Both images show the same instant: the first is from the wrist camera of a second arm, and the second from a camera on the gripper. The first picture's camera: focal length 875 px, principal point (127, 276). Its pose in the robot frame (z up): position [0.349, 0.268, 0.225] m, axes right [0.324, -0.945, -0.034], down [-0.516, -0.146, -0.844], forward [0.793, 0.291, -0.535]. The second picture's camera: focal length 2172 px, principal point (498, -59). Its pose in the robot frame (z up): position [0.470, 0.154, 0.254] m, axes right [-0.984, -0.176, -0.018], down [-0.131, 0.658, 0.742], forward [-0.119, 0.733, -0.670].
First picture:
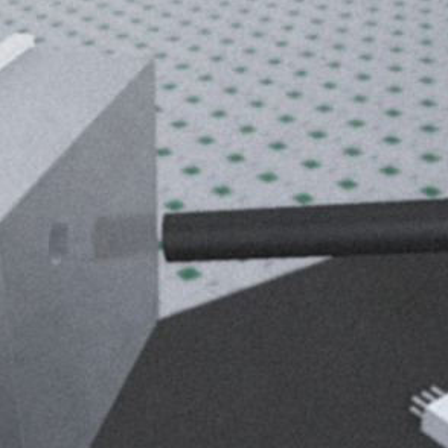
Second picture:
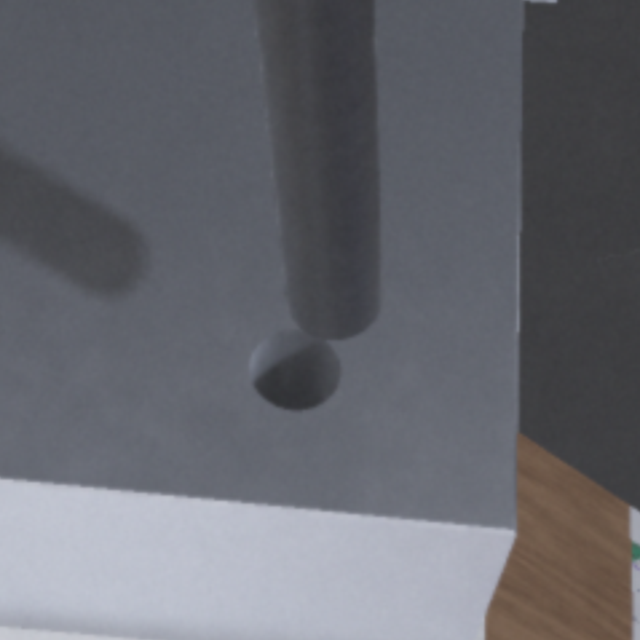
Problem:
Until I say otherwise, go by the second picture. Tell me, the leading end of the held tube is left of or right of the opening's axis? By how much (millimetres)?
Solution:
1.9 mm right
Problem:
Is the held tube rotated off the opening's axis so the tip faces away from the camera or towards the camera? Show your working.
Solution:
If it were straight, the held tube would be seen about 33° from end-on
It's seen about 26° from end-on
Its tail end leans 33 - 26 = 7° towards the camera, so its tip points away from the camera
Answer: Away
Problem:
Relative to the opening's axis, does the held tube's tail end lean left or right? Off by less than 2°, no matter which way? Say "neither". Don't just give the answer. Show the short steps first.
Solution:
Tip at (334, 295)
30 mm back along its center line: (321, 103)
If it were straight, that would be at (387, 63)
The difference has a component of 55.7 px left
At about 14.56 px/mm, that's 55.7 / 14.56 = 3.8 mm
Its tail end leans asin(3.8 / 30) = 7° that way, so its tip points right
Answer: Left
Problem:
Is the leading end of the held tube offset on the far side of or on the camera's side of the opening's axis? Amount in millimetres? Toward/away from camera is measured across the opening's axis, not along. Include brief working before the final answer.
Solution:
The second picture: tip at (334, 295), opening at (295, 369)
The first picture: tip at (166, 237), opening at (58, 240)
Let g be the gap along the axis, d the offset away from the second picture's camera, and s the offset to the right in the second picture
s ≈ 1.9 mm
In the second picture it looks 6.2 mm out along the axis: 0.51 g + 0.86 d - 0.01 s = 6.2
In the first picture it looks 16.1 mm out along the axis: 0.93 g + 0.16 d - 0.33 s = 16.1
Solving: g = 18.6 mm, d = -3.8 mm
Answer: 3.8 mm to the camera's side
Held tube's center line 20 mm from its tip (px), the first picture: (300, 231)
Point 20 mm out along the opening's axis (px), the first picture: (177, 257)
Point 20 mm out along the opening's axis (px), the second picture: (322, 241)
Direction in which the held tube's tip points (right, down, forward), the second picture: [-0.03, 0.57, 0.82]
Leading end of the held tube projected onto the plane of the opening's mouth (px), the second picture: (308, 413)
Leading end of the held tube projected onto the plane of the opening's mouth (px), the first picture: (53, 222)
